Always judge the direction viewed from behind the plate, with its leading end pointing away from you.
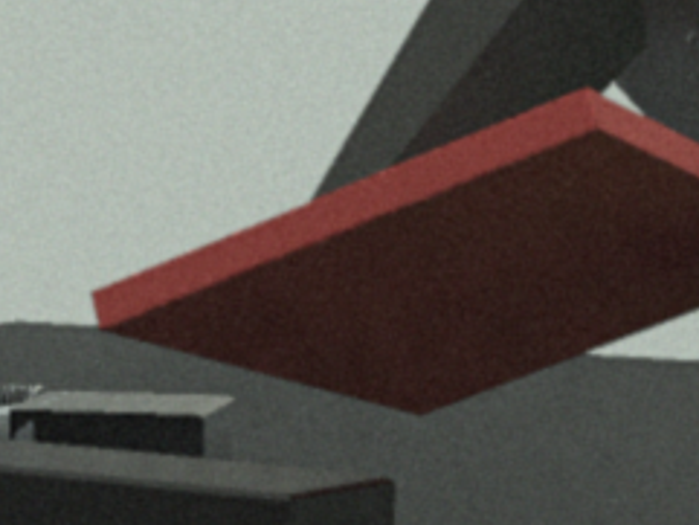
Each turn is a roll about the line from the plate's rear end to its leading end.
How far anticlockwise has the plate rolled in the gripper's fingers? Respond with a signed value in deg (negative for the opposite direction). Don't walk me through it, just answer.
-22.4

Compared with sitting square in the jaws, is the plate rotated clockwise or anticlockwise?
clockwise
